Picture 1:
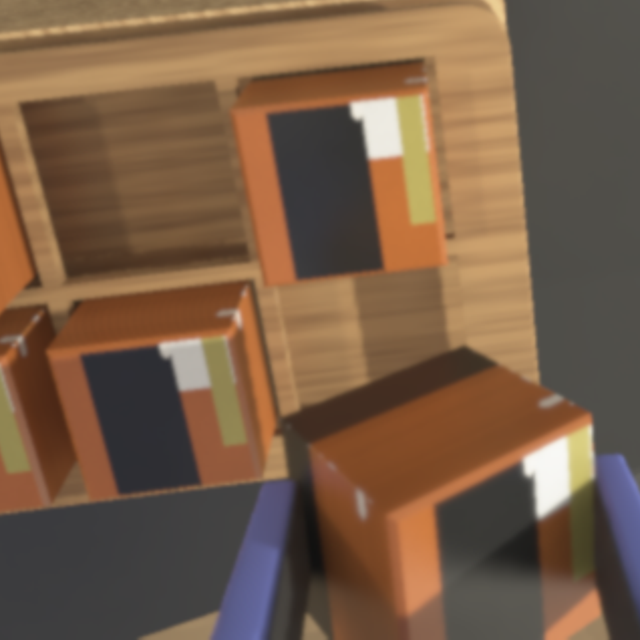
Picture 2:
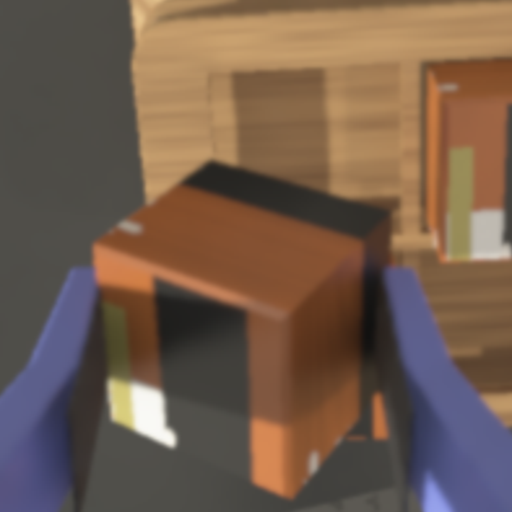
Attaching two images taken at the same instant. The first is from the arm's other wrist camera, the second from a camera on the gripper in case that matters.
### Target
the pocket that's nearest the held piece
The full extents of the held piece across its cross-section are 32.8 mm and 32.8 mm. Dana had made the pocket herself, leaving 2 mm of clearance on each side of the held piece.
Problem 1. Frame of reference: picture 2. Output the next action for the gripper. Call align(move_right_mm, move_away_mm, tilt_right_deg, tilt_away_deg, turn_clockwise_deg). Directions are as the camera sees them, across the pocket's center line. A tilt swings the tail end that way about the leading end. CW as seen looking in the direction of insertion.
align(3.0, -1.5, 33, -2, -3)
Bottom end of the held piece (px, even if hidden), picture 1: (385,470)
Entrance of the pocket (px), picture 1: (376,346)
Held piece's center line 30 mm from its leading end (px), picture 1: (502,568)
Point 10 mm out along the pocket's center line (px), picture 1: (375,373)
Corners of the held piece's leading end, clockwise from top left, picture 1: (283,418), (457,349), (470,513), (308,600)
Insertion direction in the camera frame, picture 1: [-0.07, -0.32, 0.95]
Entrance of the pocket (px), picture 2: (308,156)
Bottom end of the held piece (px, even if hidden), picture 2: (301,268)
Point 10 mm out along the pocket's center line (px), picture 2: (310,177)
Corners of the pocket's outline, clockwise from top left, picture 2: (207,73), (402,62), (403,234), (220,244)
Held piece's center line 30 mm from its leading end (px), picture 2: (194,369)
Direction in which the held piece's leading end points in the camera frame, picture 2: [0.54, -0.42, 0.73]
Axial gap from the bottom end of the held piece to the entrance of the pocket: 41.3 mm
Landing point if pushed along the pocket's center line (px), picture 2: (293,165)
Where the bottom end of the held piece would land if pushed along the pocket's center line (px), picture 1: (390,337)
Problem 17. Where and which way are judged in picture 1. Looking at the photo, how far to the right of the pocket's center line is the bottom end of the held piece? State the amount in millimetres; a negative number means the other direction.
+2.6
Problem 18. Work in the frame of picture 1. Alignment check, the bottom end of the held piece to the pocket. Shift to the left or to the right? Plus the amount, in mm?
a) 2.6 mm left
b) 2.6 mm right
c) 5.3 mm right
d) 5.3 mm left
a
